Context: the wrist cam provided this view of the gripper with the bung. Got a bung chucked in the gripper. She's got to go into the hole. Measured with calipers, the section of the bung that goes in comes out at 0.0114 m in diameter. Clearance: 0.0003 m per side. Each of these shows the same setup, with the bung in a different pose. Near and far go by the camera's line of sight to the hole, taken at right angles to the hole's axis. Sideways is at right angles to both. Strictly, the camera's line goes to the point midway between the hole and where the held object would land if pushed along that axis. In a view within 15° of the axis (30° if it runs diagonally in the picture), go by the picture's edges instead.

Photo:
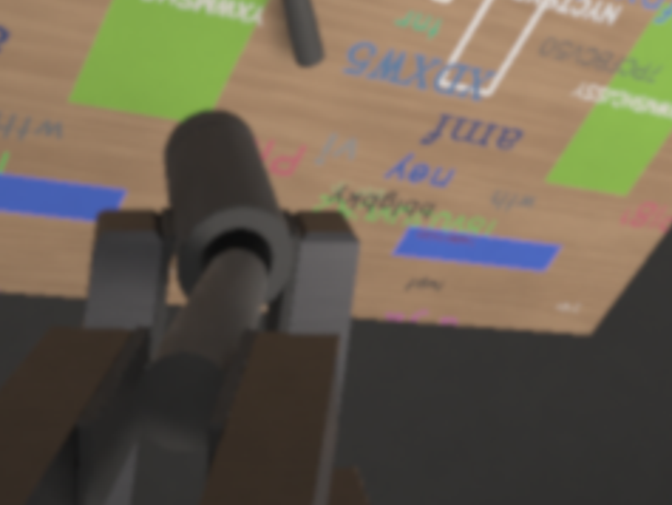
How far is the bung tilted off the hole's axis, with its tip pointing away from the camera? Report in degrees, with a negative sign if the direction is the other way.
10
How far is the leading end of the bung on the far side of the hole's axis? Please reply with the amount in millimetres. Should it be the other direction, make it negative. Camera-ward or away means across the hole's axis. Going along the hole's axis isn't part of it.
1.5
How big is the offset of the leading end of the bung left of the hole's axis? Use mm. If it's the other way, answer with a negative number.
0.5
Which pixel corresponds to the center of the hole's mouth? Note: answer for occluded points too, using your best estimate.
[235, 262]
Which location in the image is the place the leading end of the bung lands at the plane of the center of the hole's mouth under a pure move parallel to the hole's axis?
[235, 272]

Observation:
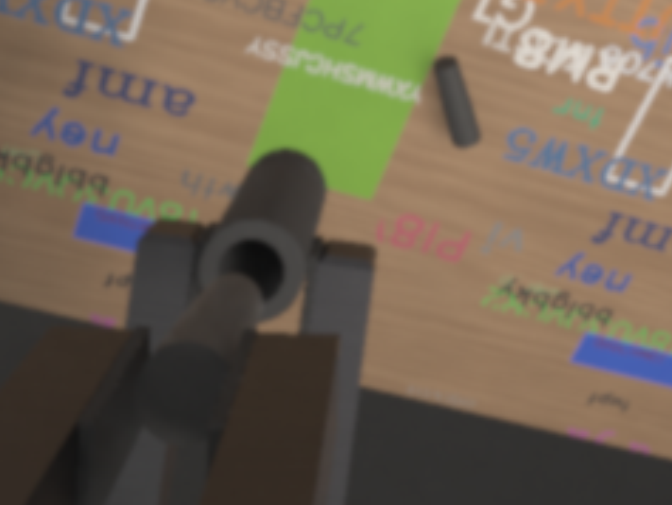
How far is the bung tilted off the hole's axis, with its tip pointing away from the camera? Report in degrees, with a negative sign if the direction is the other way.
8
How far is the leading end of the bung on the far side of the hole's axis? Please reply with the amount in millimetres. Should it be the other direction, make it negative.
-2.0
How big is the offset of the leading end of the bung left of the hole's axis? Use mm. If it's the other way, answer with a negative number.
0.9
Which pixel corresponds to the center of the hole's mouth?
[251, 271]
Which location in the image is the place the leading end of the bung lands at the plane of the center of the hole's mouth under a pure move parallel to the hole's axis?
[251, 260]
